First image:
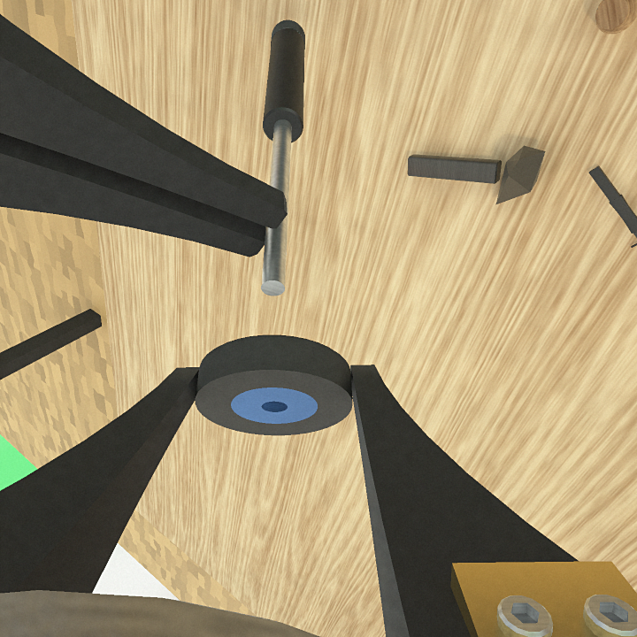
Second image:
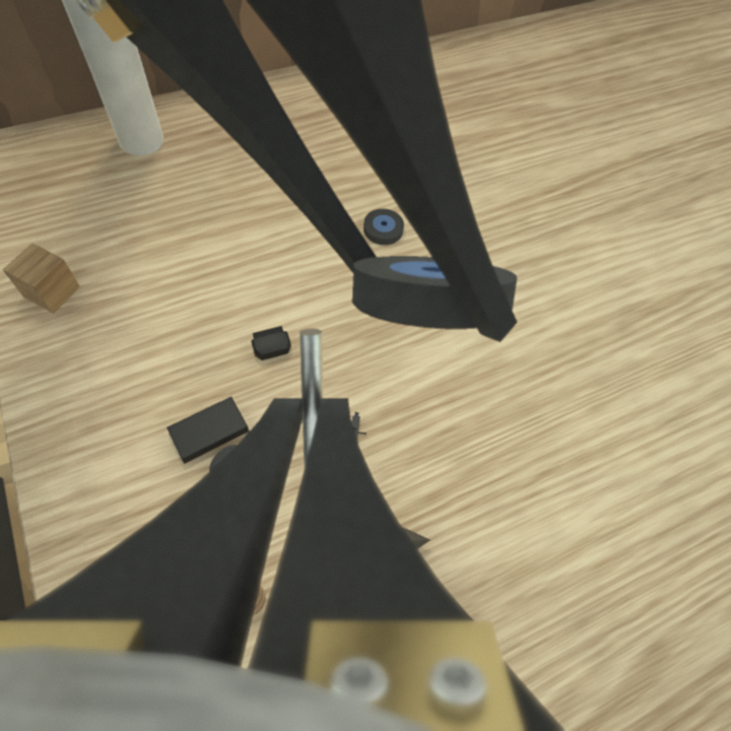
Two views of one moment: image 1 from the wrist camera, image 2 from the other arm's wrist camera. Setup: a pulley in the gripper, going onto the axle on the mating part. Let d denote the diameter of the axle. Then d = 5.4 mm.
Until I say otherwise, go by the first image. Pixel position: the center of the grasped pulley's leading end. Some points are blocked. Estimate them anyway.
[276, 373]
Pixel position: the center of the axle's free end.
[273, 288]
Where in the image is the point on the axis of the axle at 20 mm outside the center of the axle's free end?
[268, 363]
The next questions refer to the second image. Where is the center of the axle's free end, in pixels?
[310, 331]
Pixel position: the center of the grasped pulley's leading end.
[430, 307]
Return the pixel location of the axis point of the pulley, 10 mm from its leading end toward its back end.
[434, 270]
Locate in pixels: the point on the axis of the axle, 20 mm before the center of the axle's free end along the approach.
[308, 247]
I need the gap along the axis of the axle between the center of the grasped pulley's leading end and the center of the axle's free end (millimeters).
1.3
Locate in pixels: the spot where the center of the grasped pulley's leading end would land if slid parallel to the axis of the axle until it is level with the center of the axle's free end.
[430, 312]
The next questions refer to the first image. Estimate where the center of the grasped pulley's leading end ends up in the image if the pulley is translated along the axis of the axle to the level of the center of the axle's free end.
[276, 369]
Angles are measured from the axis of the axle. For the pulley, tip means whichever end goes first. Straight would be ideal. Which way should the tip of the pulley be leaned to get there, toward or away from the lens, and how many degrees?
Away from the lens, 3.1°
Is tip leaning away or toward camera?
toward
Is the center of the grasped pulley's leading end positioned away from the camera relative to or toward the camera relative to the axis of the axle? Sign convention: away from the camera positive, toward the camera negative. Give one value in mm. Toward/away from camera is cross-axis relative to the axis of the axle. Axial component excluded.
+34.9
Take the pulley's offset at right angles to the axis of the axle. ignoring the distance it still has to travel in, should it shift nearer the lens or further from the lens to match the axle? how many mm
nearer the lens, 34.9 mm
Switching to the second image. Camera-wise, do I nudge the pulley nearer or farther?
nearer
